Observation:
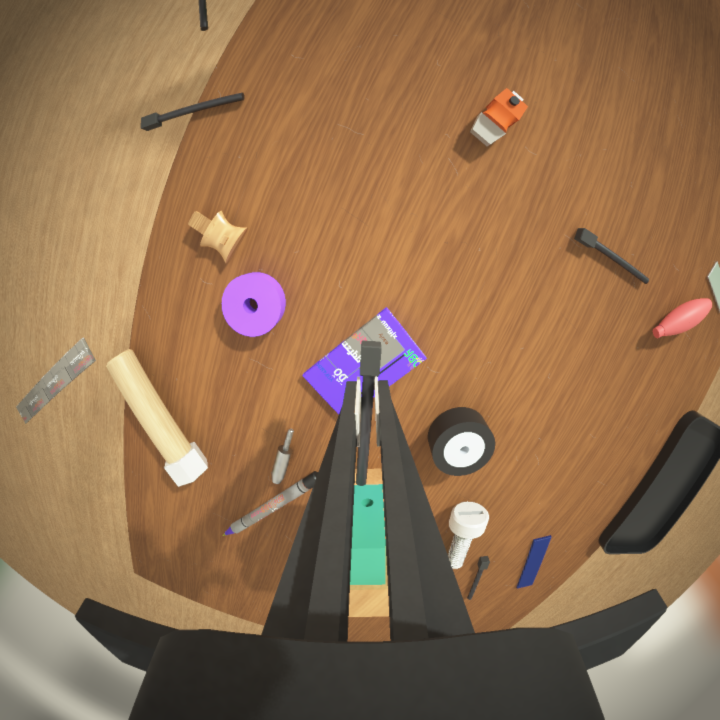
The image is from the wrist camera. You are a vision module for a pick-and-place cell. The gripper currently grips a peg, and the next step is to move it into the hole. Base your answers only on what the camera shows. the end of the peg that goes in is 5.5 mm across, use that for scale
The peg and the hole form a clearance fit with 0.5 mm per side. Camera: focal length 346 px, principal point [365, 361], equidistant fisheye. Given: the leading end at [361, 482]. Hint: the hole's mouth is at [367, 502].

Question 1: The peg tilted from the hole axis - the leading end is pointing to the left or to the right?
Left

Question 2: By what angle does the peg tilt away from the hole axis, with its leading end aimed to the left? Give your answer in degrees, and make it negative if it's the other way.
6

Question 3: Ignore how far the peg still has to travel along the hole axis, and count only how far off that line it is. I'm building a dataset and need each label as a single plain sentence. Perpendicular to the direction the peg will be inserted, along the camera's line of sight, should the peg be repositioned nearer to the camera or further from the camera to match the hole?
It should be repositioned nearer to the camera.

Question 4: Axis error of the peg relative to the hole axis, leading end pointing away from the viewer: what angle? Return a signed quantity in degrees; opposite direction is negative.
1

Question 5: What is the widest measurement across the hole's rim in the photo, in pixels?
12

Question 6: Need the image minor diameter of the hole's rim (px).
8

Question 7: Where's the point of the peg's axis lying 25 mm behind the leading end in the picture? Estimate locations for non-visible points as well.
[364, 442]

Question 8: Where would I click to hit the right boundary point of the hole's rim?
[373, 502]

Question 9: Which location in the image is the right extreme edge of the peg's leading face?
[366, 482]

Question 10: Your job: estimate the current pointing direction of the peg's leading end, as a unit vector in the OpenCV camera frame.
[-0.06, 0.94, 0.34]

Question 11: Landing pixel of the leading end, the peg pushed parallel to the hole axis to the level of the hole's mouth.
[361, 499]

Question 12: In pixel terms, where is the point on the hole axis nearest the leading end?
[366, 486]
